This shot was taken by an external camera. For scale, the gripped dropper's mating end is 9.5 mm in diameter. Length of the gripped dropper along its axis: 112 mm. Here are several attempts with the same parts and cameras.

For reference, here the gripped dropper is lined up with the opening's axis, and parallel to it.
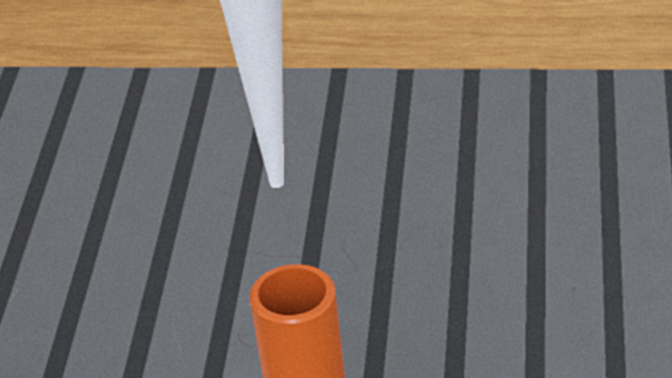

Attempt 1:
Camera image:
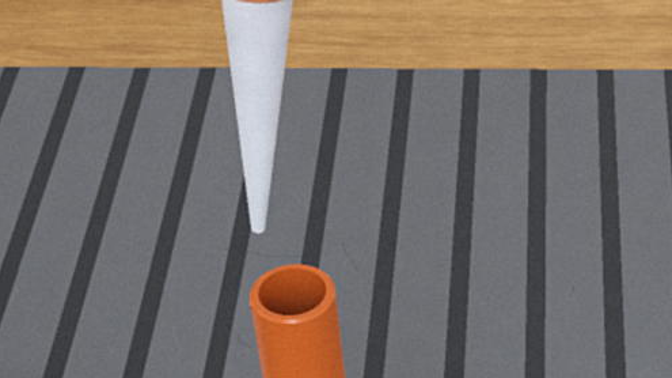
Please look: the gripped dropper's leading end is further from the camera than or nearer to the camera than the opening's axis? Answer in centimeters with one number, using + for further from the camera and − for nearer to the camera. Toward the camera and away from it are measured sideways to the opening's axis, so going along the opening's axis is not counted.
0.1

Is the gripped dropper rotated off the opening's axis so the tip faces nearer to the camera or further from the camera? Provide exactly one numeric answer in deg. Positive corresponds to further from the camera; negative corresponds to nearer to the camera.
-1.9

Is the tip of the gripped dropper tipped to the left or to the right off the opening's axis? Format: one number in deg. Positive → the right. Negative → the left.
-6.7

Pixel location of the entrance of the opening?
(292, 291)

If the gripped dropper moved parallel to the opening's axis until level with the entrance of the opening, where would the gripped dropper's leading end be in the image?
(267, 290)

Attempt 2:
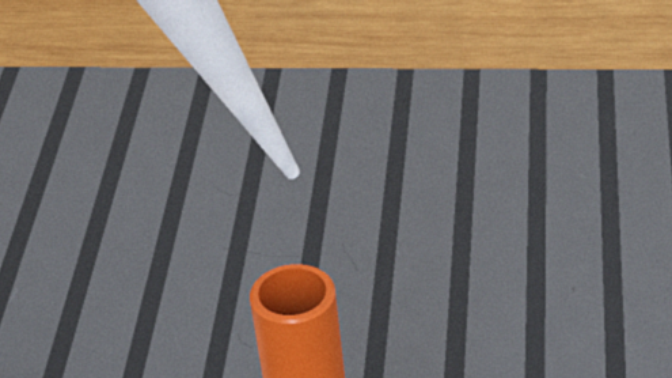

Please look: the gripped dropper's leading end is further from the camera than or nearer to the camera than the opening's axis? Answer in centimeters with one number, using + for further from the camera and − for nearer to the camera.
-0.5

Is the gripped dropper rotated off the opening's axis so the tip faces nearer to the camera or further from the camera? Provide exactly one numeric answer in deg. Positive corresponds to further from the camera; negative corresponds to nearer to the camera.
4.2

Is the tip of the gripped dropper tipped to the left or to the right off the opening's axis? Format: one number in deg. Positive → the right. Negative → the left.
19.6

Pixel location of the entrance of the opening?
(292, 291)

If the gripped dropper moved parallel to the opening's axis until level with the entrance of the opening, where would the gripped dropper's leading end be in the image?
(311, 311)

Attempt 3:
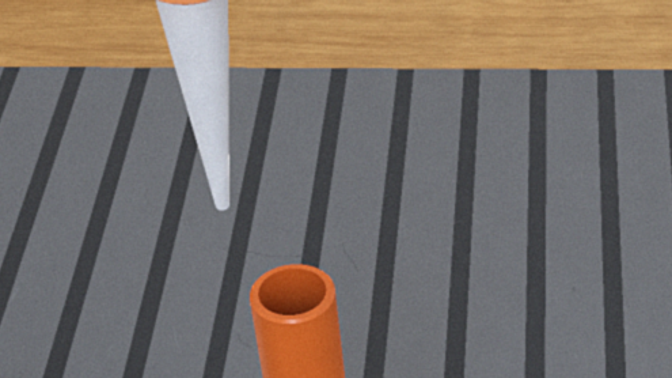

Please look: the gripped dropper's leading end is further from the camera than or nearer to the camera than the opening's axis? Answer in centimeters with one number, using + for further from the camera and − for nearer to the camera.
0.2

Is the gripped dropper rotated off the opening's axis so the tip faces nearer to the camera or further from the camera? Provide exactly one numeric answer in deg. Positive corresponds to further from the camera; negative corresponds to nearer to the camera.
5.4

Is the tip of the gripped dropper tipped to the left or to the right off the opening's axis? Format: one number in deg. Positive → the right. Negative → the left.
-1.2

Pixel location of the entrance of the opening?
(292, 291)

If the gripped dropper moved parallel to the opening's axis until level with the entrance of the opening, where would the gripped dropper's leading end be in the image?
(237, 289)

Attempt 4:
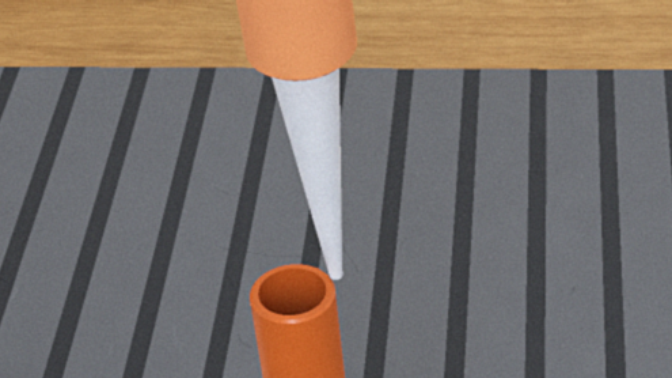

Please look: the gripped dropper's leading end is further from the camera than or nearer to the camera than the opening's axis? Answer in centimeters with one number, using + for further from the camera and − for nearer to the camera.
0.2

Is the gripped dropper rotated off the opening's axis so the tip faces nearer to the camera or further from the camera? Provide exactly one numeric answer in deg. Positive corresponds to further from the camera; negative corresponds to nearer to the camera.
0.2

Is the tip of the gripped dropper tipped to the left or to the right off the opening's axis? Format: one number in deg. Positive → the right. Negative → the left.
1.6

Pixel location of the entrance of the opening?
(292, 291)

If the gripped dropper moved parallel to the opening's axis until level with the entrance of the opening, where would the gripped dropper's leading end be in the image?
(336, 276)

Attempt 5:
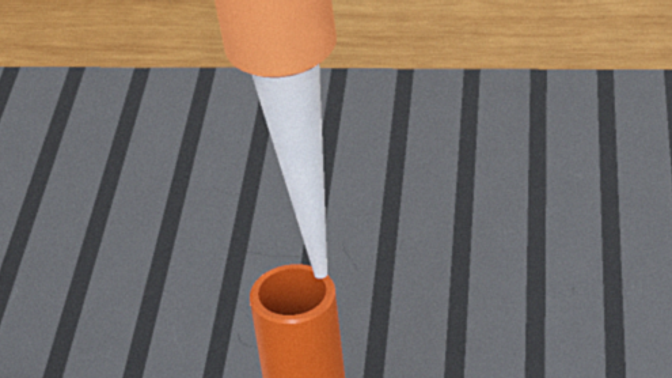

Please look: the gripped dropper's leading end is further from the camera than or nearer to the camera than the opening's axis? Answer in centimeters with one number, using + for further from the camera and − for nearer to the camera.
0.2

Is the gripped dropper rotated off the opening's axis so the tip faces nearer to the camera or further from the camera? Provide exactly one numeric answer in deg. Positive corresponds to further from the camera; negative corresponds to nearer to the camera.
0.0

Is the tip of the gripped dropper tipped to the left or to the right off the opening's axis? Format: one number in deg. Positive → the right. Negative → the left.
2.1

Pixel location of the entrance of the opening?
(292, 291)

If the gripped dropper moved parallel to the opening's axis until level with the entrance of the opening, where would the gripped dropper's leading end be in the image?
(321, 280)

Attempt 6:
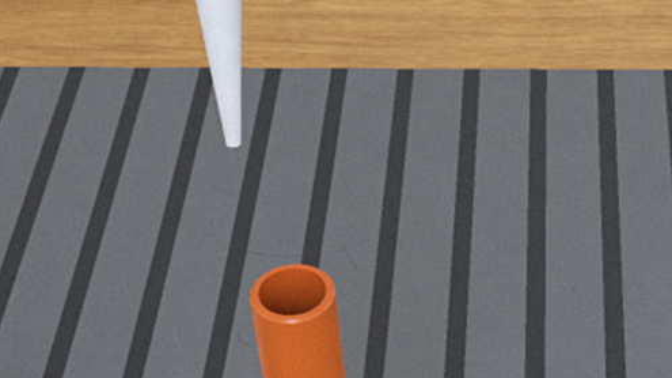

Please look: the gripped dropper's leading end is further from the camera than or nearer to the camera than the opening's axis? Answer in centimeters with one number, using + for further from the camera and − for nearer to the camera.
-0.2

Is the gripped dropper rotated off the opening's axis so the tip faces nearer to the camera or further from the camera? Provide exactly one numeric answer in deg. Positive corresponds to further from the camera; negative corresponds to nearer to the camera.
-13.4

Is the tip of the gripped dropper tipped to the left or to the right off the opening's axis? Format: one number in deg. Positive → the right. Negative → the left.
-2.9

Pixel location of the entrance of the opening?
(292, 291)

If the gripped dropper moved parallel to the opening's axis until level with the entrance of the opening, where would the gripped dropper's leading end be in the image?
(259, 304)
